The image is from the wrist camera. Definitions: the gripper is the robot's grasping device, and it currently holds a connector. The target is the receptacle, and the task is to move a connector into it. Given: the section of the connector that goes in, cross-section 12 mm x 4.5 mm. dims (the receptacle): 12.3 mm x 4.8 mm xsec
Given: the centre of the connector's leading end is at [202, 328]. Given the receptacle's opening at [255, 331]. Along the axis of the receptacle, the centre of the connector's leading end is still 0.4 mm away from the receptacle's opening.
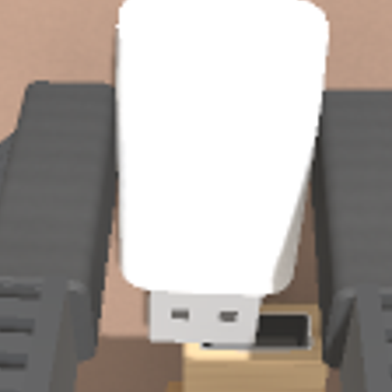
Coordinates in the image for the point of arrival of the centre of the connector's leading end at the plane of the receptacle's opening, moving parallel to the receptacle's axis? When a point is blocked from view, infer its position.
[202, 330]

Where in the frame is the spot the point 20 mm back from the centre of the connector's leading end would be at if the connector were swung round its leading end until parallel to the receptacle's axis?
[204, 209]

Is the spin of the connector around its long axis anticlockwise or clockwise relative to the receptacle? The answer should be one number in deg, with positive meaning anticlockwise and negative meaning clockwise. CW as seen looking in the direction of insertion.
-1

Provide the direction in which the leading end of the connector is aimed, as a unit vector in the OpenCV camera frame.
[-0.02, 0.78, 0.63]

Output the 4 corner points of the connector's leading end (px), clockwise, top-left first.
[151, 310], [254, 315], [254, 346], [149, 341]

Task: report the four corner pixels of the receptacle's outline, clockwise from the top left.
[202, 314], [307, 315], [309, 348], [202, 347]

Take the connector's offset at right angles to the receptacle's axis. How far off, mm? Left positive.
6.1 mm

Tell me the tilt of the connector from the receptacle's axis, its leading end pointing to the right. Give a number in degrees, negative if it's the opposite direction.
-2

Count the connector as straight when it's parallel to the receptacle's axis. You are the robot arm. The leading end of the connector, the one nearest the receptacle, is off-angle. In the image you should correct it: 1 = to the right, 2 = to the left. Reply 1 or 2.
1
